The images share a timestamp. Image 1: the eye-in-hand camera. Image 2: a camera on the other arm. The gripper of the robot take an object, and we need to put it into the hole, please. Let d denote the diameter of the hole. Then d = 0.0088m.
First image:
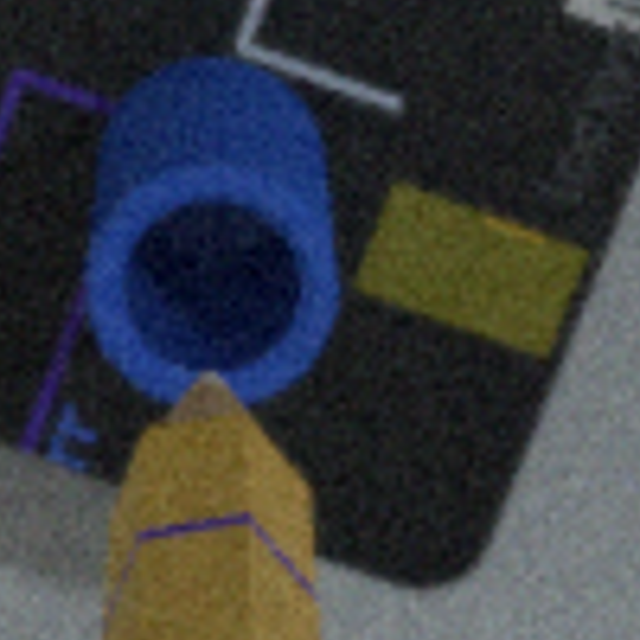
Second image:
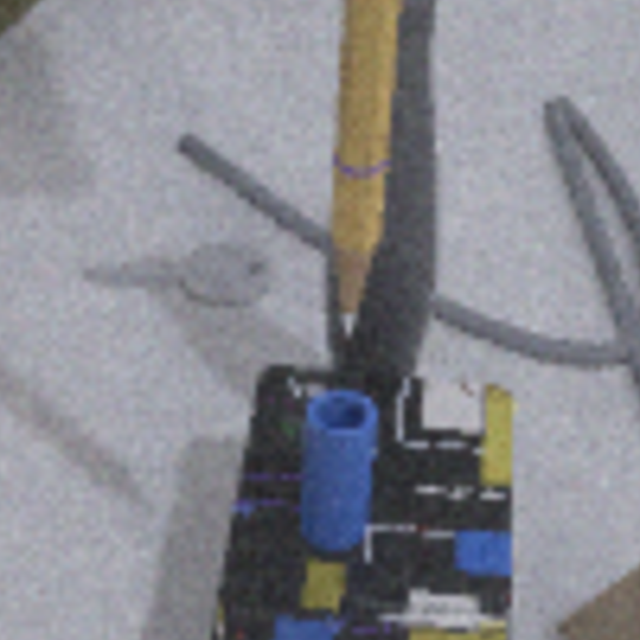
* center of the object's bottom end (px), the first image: (208, 378)
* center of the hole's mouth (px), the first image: (211, 290)
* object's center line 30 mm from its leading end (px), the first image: (209, 577)
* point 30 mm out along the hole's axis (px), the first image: (210, 459)
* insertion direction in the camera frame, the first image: [0.00, -0.20, 0.98]
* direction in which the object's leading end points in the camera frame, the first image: [0.00, -0.20, 0.98]
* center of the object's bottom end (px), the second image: (347, 333)
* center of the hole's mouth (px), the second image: (341, 411)
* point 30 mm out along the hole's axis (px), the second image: (351, 273)
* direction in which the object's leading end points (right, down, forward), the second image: [-0.05, 0.76, 0.64]
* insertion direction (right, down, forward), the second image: [-0.05, 0.77, 0.64]
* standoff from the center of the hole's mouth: 17.3 mm
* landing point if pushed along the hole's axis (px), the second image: (342, 410)
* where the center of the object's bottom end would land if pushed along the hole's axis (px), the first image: (209, 287)
